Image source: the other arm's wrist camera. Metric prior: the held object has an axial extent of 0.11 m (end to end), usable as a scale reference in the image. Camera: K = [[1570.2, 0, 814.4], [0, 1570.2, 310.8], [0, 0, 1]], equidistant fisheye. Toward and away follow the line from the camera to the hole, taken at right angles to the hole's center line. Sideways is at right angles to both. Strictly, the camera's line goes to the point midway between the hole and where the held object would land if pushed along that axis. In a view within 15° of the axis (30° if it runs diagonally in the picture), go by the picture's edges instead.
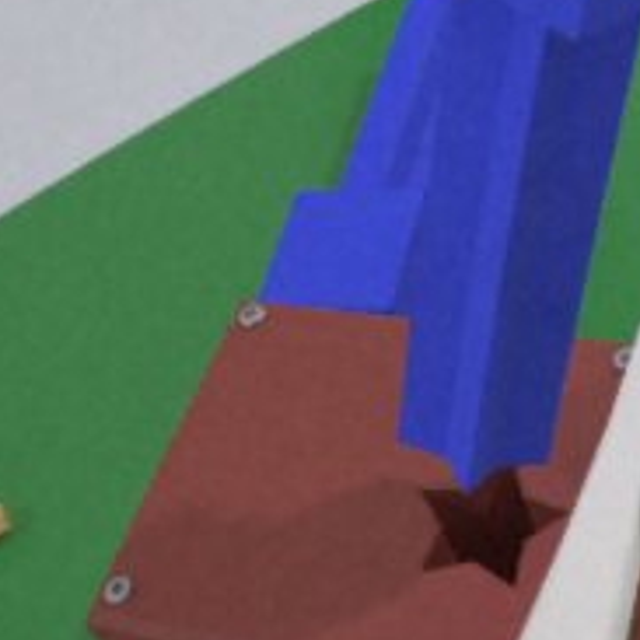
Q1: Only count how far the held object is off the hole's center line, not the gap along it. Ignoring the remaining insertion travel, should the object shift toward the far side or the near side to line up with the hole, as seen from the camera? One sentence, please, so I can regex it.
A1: It should shift toward the near side.

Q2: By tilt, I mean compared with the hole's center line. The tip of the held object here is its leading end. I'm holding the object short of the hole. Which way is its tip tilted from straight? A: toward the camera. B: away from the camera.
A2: A

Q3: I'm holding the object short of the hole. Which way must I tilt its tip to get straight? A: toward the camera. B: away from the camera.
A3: B

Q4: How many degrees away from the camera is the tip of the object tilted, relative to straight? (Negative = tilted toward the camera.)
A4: -2°

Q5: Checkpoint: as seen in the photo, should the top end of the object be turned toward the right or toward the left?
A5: left

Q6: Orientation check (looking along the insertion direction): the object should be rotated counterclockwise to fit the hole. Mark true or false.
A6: True

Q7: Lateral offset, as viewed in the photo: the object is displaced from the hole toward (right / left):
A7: Right
